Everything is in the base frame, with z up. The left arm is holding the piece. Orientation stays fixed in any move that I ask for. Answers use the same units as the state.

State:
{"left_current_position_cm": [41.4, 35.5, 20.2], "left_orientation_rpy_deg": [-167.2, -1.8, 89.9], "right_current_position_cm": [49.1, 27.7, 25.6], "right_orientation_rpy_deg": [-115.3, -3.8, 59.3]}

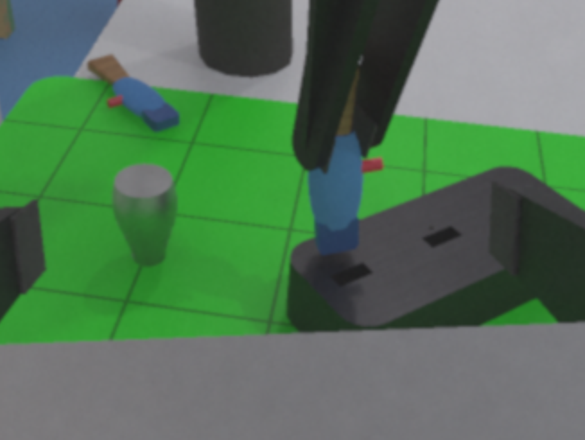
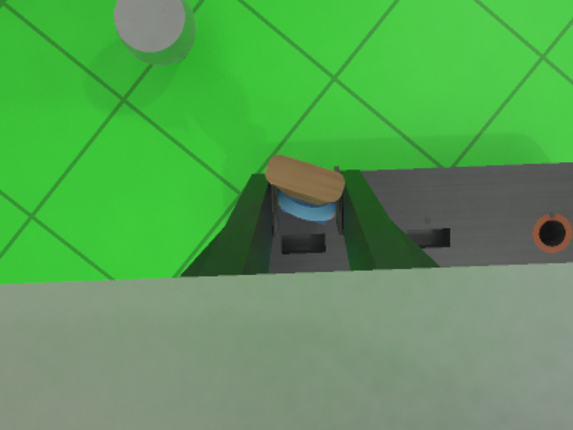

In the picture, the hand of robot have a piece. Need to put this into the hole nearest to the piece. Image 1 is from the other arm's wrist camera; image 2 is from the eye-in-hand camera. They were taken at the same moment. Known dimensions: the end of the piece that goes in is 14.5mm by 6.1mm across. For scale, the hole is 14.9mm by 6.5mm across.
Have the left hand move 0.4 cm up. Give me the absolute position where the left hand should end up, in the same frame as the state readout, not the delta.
[41.4, 35.5, 20.6]
